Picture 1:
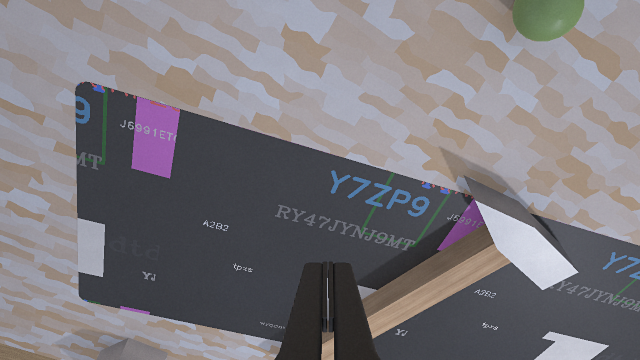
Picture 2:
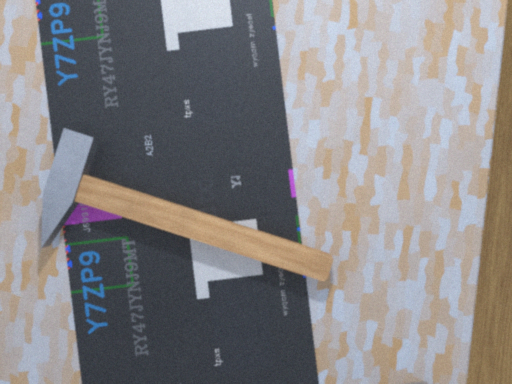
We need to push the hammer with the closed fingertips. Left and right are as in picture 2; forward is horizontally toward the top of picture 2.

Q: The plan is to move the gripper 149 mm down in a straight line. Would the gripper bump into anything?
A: Yes.
